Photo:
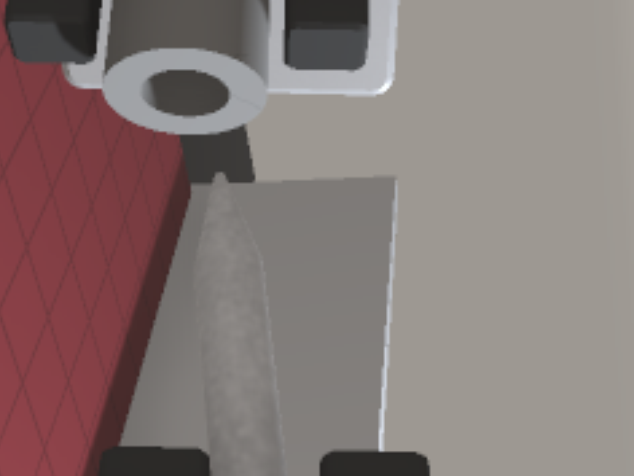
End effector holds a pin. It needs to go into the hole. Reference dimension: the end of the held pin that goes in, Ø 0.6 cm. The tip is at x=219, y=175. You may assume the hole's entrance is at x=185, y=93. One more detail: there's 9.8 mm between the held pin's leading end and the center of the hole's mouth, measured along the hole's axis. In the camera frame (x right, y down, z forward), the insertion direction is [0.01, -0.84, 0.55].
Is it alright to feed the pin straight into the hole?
Not yet. Swing the pin's rear end 7.4 degrees to the left, pivoting on its tip. Move the pin 4 mm to the left and 2 mm away from the viewer. Then guide it straight in.
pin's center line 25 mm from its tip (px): x=246, y=450
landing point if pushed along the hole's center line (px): x=224, y=83
